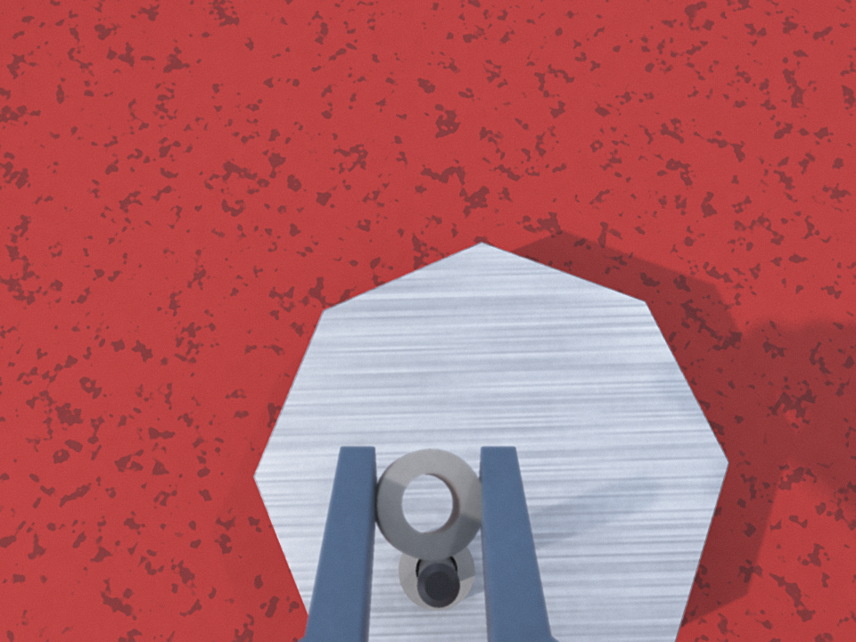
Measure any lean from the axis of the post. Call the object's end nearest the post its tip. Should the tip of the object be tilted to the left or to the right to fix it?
The tip should be tilted to the right.
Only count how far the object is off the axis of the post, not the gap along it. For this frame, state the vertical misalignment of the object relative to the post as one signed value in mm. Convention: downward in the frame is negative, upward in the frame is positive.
+14.9 mm
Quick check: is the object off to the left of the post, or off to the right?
It's off to the left.
